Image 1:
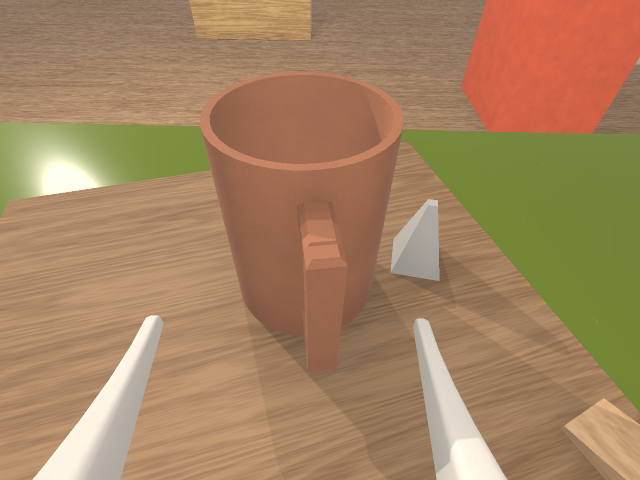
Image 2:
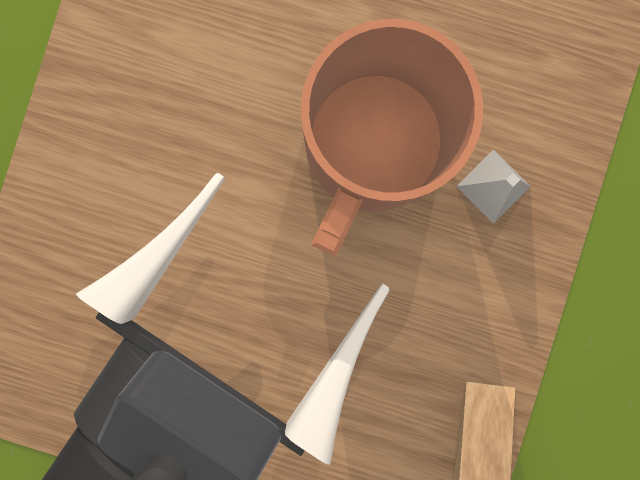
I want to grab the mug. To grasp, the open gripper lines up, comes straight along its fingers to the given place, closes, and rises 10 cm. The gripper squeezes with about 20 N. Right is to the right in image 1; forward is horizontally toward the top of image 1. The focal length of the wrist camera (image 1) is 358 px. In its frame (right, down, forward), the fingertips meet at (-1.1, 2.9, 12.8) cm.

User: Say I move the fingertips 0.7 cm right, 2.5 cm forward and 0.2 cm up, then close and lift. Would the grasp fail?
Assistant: No.

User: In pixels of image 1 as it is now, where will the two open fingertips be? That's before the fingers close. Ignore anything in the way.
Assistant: (196, 262) and (421, 265)
